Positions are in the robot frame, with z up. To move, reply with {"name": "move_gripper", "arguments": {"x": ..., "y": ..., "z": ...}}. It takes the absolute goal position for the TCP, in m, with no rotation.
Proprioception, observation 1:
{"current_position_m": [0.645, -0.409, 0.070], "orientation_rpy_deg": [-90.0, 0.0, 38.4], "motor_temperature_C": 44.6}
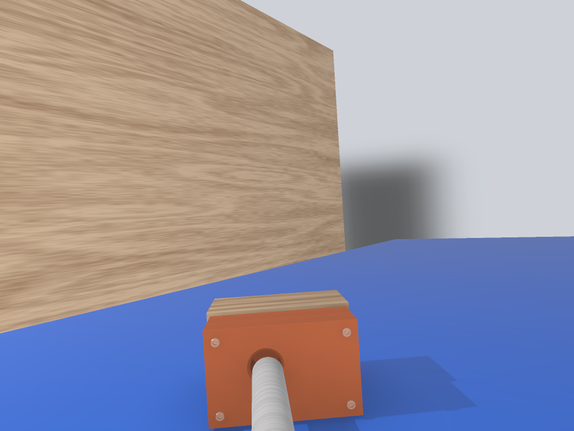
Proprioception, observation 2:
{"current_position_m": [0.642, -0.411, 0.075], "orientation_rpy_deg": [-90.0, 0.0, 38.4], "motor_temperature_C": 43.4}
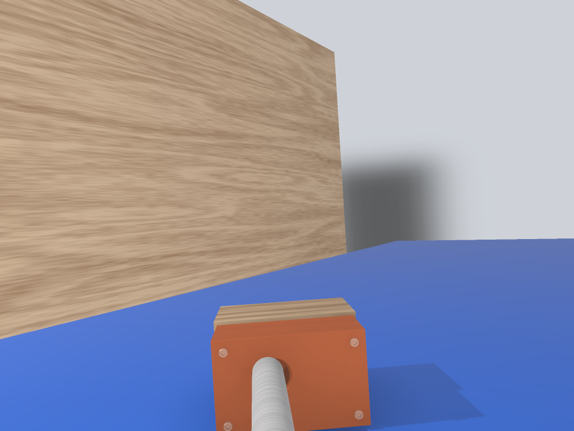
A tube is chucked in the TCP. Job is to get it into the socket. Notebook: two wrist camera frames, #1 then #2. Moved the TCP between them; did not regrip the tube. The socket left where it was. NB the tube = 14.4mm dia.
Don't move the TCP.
{"name": "move_gripper", "arguments": {"x": 0.642, "y": -0.411, "z": 0.075}}

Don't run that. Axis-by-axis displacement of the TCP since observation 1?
[-0.003, -0.002, 0.005]

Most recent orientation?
[-90.0, 0.0, 38.4]
